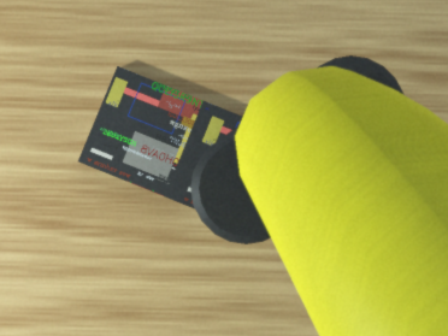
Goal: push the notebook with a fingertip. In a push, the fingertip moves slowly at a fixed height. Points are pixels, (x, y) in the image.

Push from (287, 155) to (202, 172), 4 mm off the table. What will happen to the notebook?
It slides, and turns clockwise by about 15° (seen from above).
